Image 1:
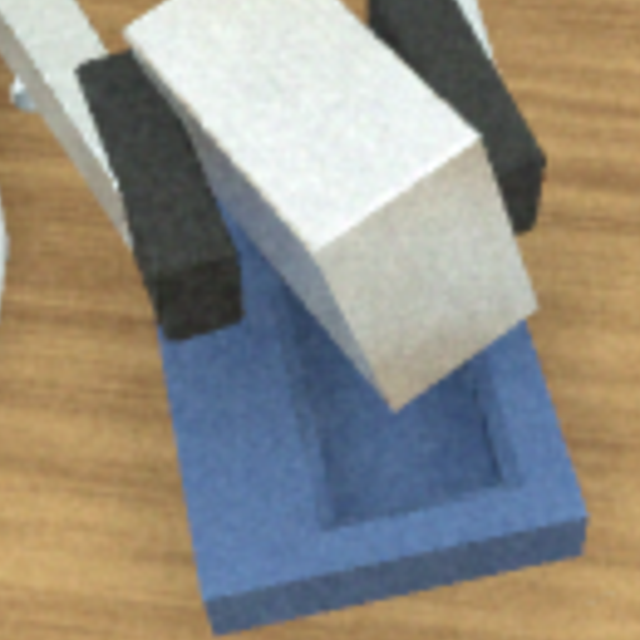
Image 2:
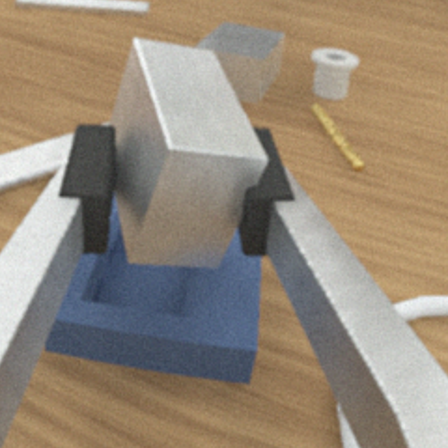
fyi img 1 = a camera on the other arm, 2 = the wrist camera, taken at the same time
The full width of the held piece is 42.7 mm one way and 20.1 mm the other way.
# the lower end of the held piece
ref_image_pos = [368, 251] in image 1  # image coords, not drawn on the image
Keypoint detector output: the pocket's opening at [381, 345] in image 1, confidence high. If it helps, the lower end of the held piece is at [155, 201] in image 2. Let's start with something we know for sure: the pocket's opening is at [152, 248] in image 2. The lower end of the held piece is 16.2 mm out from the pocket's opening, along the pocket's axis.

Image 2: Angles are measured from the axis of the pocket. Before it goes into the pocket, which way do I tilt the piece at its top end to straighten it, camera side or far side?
Far side

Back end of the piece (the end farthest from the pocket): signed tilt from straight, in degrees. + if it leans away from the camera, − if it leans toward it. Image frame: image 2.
-6°

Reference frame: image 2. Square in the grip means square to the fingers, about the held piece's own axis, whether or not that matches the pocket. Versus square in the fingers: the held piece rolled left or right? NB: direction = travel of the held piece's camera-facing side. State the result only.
Right

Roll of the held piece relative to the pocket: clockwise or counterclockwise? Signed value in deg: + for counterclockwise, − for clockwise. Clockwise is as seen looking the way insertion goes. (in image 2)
21

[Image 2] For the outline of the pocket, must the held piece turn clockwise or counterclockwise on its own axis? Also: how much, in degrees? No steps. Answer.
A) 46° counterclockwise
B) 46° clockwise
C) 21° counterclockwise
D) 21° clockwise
D

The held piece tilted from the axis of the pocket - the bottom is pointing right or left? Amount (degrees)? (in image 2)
Left, 12°

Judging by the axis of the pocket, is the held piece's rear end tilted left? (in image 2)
No

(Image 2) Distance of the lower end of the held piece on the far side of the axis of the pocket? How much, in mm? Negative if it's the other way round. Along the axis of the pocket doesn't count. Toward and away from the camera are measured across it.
-3

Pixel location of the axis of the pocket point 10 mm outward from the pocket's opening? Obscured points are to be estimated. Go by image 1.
[378, 301]

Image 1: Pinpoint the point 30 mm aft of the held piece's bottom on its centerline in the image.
[289, 83]

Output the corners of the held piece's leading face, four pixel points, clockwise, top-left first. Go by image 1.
[221, 198], [344, 114], [533, 310], [396, 409]

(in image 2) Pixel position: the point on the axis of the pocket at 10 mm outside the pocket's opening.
[155, 215]

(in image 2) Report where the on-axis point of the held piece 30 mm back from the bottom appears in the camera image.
[193, 95]

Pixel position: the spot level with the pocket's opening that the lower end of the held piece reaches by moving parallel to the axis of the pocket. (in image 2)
[151, 255]

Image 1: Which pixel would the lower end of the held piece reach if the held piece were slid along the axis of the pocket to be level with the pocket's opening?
[374, 325]
